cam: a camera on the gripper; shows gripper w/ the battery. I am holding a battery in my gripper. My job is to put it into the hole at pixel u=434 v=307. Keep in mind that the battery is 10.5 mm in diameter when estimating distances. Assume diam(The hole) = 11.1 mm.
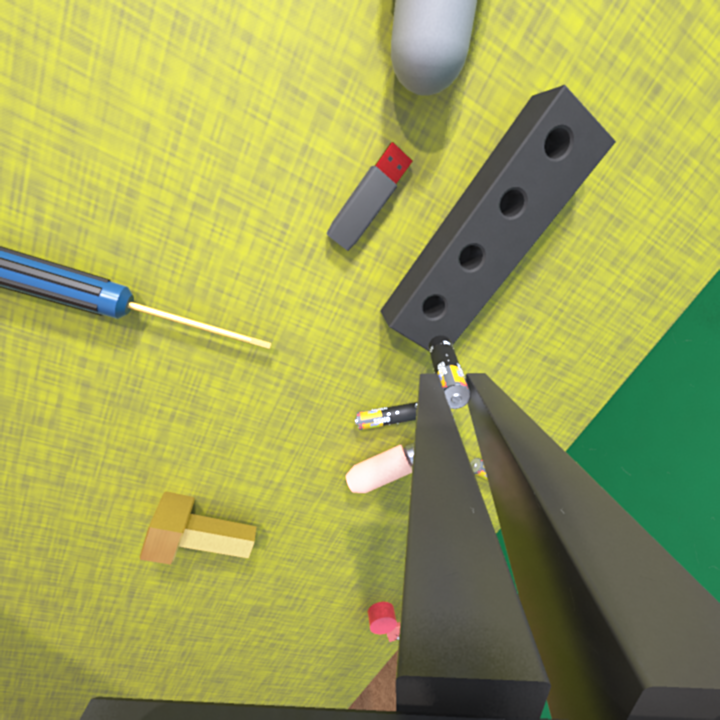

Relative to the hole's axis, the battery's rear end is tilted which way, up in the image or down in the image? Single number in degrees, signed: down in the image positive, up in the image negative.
+1

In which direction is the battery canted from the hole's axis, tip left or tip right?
Right

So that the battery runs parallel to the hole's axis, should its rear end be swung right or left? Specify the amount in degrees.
Right, 11°

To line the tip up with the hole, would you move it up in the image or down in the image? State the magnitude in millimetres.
Up, 14 mm

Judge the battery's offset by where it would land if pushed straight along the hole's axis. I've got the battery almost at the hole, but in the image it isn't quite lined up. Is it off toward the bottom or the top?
bottom

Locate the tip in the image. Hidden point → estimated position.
[439, 345]

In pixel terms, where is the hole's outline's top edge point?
[435, 296]

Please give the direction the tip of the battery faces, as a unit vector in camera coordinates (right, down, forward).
[0.06, -0.45, 0.89]

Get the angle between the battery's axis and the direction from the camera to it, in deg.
26°

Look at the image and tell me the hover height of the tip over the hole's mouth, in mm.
11 mm

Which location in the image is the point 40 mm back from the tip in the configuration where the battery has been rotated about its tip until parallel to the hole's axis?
[474, 389]

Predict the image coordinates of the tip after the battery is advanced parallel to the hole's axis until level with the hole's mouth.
[432, 336]
